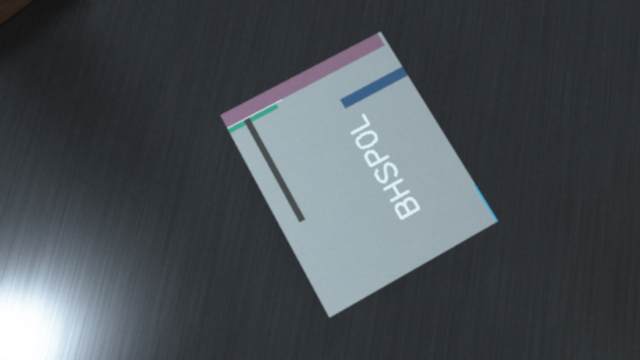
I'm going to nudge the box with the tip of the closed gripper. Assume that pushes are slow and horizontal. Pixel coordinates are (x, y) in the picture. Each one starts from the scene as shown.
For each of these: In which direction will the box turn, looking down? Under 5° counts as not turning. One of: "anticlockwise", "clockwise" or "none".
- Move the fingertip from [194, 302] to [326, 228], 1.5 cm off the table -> anticlockwise
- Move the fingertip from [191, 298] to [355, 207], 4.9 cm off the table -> anticlockwise
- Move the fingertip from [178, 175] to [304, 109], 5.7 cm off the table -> clockwise
